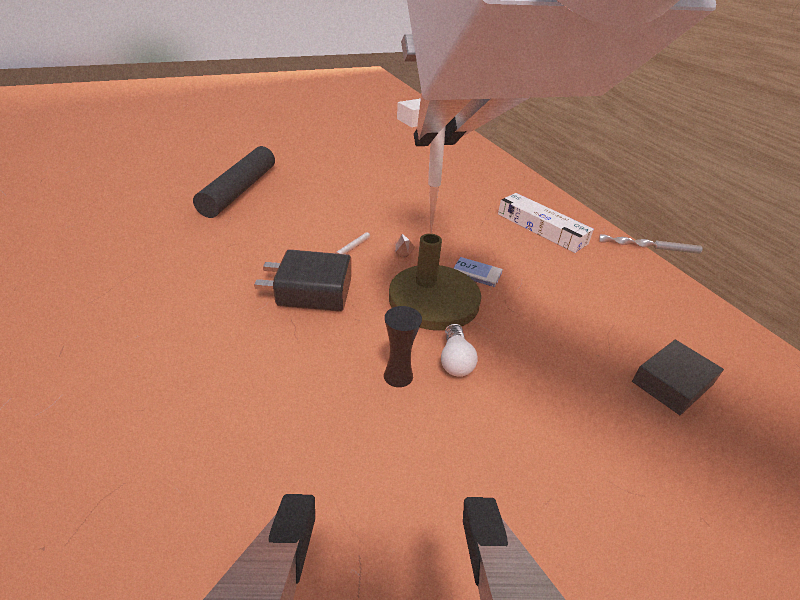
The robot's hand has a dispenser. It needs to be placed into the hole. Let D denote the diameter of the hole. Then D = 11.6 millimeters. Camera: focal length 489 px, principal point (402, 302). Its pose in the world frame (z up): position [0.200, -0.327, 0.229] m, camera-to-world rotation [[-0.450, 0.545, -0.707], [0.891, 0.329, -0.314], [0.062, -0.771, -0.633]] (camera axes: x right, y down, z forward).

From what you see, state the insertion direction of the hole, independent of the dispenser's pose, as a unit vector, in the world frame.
[0.00, 0.00, -1.00]
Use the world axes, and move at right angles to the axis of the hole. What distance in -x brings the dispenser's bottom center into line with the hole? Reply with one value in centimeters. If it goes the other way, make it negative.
0.05
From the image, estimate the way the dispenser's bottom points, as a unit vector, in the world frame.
[-0.01, 0.04, -1.00]
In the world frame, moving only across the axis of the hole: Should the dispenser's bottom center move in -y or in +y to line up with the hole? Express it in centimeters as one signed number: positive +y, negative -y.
0.05
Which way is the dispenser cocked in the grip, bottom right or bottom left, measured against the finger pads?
Right
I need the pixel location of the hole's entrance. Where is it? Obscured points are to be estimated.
(431, 239)
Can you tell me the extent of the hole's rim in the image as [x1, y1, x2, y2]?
[422, 234, 439, 243]
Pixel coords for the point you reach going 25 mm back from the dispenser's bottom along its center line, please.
(433, 199)
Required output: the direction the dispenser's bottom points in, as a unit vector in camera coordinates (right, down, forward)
[-0.02, 0.78, 0.63]
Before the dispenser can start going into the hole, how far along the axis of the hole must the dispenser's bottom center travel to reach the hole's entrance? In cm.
0.54 cm
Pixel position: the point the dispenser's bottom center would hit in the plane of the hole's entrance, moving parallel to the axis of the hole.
(430, 239)
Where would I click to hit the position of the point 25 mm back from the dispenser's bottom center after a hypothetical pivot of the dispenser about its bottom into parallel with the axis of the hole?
(434, 200)
